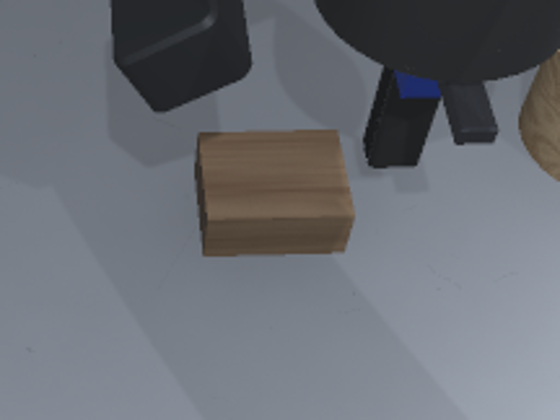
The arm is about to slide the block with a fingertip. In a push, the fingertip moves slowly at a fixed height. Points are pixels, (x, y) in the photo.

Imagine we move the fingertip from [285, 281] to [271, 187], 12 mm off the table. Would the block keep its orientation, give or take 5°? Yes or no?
Yes
